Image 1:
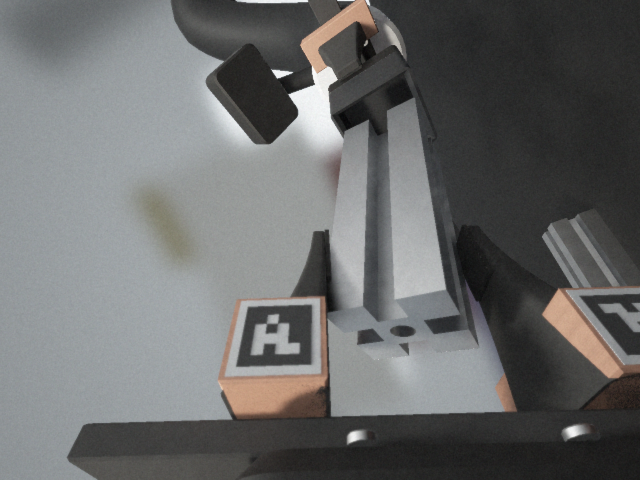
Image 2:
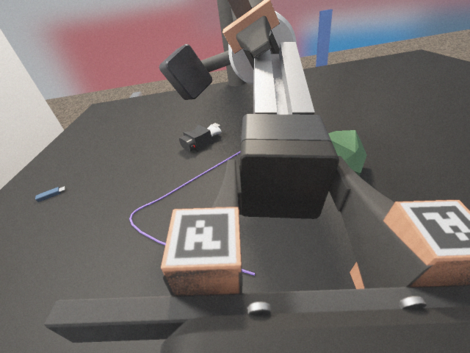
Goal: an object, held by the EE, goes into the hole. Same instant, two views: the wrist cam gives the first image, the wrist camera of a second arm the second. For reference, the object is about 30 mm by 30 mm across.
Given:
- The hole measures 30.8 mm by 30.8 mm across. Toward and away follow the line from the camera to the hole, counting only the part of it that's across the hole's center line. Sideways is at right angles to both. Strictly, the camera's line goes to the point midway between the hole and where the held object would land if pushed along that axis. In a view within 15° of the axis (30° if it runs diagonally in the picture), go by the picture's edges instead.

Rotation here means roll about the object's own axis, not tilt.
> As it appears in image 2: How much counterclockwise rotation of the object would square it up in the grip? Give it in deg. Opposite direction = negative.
30

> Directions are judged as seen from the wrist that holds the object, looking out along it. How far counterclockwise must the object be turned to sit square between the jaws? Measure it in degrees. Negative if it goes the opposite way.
-30
